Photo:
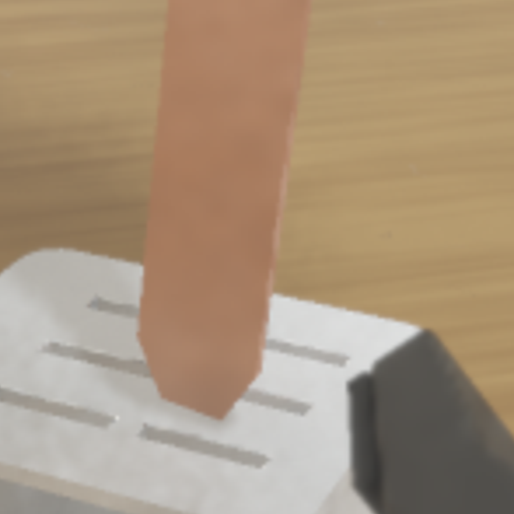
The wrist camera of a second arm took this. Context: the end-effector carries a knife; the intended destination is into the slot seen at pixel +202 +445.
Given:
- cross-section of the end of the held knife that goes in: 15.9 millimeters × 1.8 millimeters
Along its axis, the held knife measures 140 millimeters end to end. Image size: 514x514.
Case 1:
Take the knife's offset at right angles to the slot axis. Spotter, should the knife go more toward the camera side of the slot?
Yes
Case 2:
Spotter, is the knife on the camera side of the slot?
No
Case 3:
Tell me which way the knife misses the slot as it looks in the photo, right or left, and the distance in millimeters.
Left, 1.1 millimeters
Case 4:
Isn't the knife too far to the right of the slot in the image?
No
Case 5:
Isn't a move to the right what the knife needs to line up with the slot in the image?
Yes
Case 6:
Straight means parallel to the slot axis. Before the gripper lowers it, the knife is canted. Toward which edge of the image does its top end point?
Right
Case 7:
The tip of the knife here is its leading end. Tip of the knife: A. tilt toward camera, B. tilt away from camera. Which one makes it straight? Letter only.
A
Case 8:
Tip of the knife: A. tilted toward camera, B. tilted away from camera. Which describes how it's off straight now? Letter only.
B
